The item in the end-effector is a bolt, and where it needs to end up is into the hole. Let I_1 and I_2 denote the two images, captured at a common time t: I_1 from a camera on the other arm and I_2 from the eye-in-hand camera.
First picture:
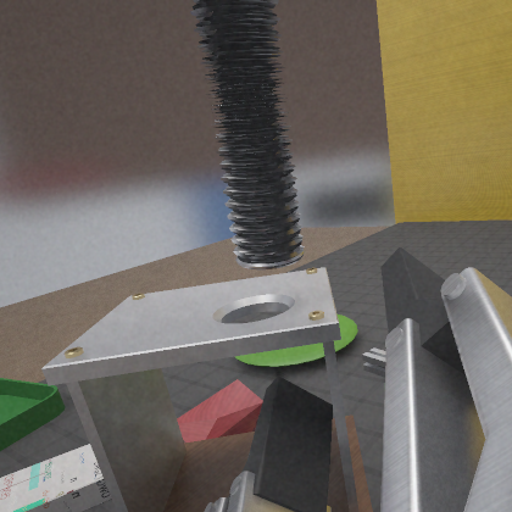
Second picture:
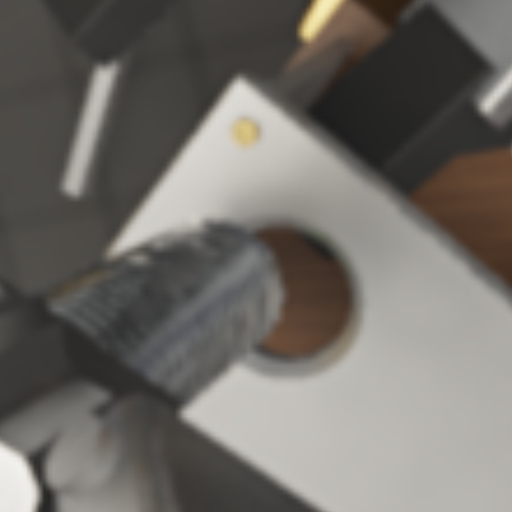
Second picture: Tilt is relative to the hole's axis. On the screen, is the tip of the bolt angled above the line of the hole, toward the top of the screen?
No
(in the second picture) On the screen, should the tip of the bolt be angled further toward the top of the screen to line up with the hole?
Yes
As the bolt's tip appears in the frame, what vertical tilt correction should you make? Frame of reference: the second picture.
Tip tilted up
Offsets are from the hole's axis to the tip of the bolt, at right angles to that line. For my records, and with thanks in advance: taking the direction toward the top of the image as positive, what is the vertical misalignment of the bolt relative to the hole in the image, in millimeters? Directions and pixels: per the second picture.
+5.0 mm
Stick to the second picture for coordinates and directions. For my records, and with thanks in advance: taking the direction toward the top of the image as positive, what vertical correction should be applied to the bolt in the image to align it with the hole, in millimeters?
-5.0 mm
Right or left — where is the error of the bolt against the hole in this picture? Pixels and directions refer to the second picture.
Left
